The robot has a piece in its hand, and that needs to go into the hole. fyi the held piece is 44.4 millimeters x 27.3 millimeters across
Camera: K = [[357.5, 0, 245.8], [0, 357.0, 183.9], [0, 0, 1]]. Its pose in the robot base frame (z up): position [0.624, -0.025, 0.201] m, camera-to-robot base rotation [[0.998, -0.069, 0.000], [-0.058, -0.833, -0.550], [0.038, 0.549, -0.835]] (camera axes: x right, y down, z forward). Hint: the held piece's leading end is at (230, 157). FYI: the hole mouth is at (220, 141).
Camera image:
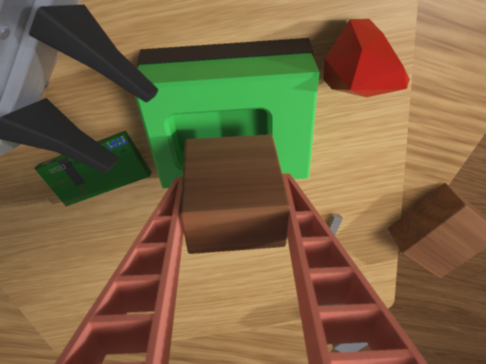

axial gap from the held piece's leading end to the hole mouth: 7.9 mm
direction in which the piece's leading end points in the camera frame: [-0.09, -0.68, 0.73]

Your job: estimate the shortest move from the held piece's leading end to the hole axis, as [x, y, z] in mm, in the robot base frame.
[-4.5, 4.8, 0.9]
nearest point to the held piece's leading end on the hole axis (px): (220, 150)

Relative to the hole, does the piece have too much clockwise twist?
Yes.

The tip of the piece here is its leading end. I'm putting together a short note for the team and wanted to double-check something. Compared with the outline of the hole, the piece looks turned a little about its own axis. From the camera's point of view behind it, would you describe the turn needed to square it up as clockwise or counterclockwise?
Counterclockwise

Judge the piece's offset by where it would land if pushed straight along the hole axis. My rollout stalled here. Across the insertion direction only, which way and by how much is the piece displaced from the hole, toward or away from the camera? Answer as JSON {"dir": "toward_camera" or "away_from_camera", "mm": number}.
{"dir": "away_from_camera", "mm": 4.5}
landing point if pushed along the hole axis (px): (229, 148)

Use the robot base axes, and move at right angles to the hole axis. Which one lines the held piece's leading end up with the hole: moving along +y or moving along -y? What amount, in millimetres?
+y, 4.8 mm

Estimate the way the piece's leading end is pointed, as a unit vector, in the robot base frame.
[-0.04, 0.17, -0.98]

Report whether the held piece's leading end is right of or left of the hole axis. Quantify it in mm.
right, 4.8 mm

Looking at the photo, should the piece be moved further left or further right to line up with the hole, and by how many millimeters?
Further left, 4.8 mm
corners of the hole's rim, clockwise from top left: (166, 117), (268, 110), (269, 162), (178, 169)

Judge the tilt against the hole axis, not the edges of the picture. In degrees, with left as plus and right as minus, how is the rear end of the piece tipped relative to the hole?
-2°

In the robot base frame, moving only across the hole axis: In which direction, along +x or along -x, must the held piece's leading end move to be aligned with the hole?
-x
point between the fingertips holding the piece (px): (233, 186)

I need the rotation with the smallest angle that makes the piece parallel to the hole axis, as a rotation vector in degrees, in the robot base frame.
[0, -2, 0]
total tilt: 2°
